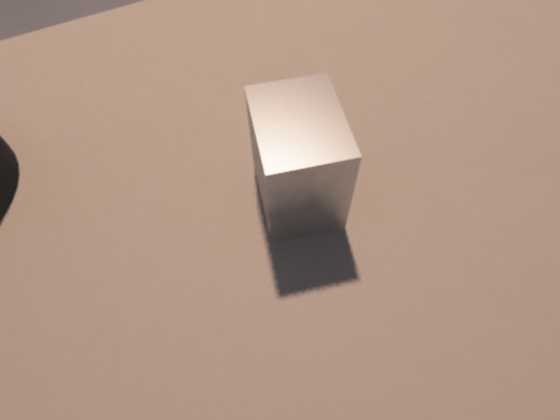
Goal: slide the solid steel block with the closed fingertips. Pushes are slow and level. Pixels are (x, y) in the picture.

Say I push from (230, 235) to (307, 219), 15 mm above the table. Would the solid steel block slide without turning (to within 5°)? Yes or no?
No
